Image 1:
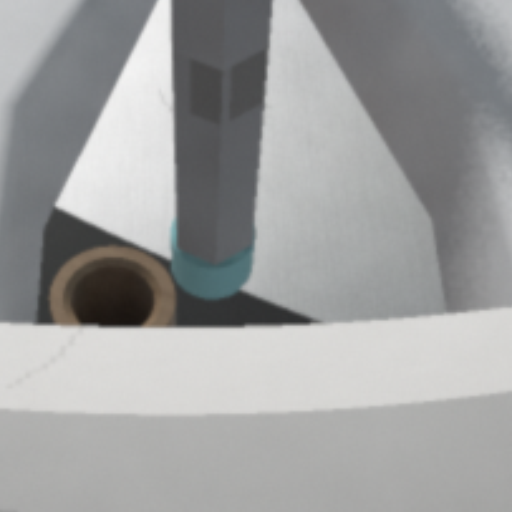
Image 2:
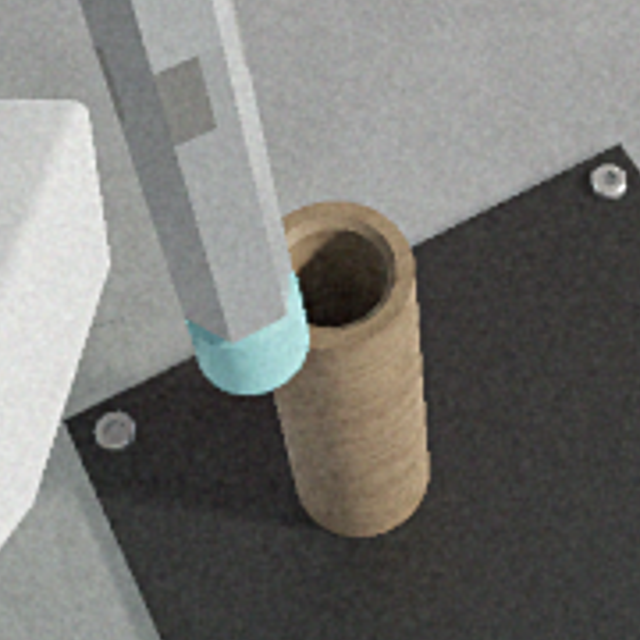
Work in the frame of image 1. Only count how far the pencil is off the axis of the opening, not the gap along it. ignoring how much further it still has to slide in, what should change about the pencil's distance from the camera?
make it closer

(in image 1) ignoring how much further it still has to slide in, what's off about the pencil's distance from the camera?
it's too far

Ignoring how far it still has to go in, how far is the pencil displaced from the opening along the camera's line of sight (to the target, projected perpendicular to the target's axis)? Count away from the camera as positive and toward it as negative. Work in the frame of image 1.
+0.8 mm

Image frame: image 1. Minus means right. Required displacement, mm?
13.6 mm

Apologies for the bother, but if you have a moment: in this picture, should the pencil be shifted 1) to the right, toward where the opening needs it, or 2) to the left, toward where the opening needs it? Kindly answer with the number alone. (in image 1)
2

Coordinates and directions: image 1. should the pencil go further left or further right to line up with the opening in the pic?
further left

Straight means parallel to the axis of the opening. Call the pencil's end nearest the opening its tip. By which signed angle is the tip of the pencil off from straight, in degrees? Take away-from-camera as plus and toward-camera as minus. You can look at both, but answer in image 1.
+2°
